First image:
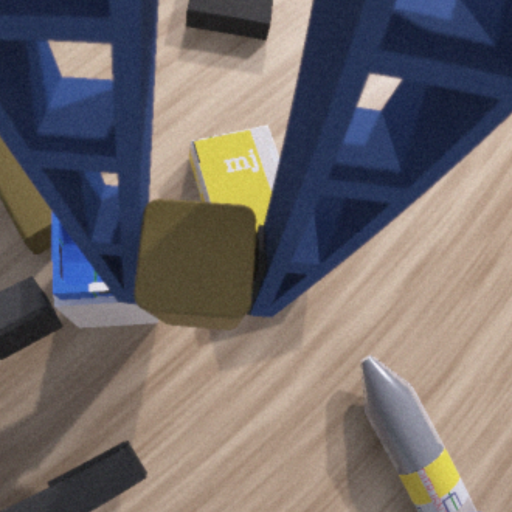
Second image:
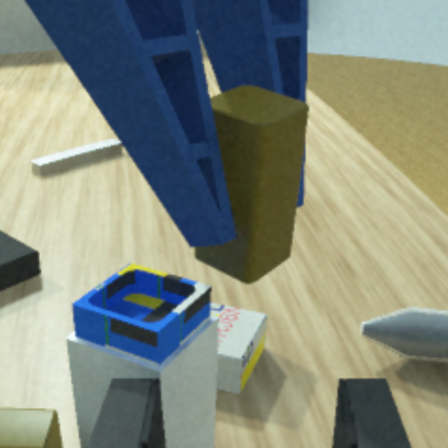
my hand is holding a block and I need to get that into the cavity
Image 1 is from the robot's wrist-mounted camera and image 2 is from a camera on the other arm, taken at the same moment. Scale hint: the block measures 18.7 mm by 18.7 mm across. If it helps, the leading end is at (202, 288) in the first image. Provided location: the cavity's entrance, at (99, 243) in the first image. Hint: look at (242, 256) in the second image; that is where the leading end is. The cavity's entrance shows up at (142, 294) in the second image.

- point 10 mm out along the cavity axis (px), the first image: (94, 231)
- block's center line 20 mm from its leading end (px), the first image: (200, 276)
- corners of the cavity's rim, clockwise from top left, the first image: (58, 208), (136, 203), (142, 280), (60, 285)
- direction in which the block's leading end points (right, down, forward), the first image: [0.11, 0.26, 0.96]
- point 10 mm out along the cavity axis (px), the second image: (141, 256)
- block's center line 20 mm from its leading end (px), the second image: (248, 186)
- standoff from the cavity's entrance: 3.2 mm
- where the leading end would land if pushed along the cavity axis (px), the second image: (242, 267)
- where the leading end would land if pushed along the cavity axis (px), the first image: (201, 291)
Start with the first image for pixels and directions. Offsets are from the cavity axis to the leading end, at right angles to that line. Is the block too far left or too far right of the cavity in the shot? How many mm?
Right, 25.3 mm
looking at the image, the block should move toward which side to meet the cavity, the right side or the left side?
the left side
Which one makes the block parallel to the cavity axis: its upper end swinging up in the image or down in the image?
up
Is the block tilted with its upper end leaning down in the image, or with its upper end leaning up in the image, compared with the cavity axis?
down
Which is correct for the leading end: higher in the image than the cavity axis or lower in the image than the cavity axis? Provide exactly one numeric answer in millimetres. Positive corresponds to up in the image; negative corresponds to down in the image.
-12.0
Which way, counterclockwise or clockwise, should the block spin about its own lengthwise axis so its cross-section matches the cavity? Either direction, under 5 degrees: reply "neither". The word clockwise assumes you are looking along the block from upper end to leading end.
counterclockwise
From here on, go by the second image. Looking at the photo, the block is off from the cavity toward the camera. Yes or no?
No
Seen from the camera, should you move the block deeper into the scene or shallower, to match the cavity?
Shallower
